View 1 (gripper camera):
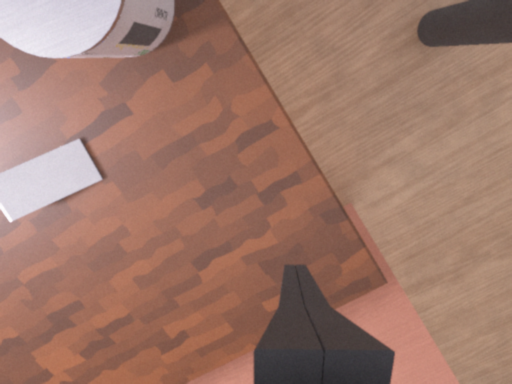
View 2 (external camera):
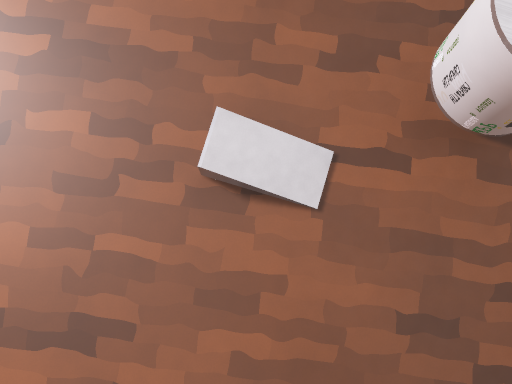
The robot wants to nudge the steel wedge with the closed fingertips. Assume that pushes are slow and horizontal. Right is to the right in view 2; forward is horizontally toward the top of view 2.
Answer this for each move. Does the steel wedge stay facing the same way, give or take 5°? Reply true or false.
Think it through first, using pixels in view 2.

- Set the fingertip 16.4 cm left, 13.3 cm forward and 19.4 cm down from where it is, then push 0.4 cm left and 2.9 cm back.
Center of mass: [252, 156]
Path: [259, 100] to [254, 146]
The line of the push goes through the center of mass.
That leaves almost no lever to turn it.
Answer: true
